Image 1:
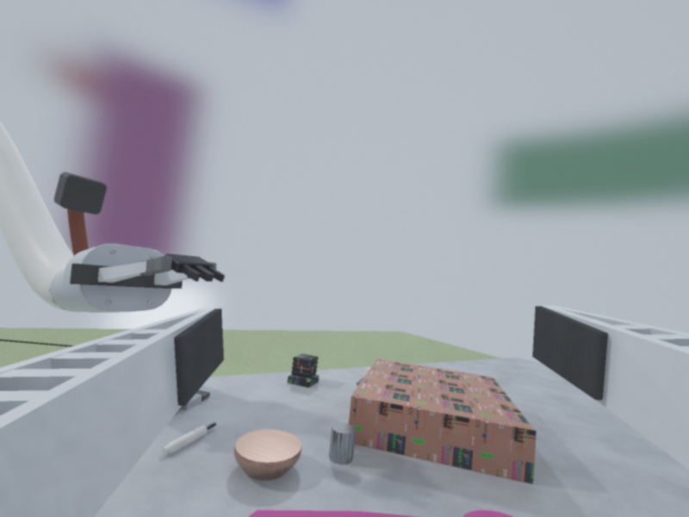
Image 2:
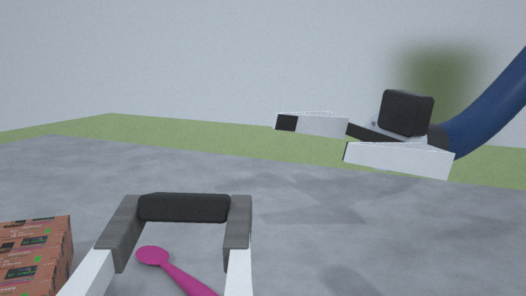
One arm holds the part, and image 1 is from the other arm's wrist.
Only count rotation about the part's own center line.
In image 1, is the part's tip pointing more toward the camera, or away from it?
Toward

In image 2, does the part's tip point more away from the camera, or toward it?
Away

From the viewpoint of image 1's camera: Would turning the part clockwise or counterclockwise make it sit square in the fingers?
Clockwise

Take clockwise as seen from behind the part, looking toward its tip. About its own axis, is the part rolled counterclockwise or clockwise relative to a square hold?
Clockwise
